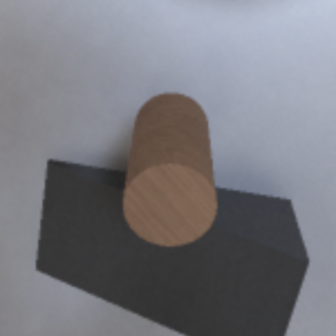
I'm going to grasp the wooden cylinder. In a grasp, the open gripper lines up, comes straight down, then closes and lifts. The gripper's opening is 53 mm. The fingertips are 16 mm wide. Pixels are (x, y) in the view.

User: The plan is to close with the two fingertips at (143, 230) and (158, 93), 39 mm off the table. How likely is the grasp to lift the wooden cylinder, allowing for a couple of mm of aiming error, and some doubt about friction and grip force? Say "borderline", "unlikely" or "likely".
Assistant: likely
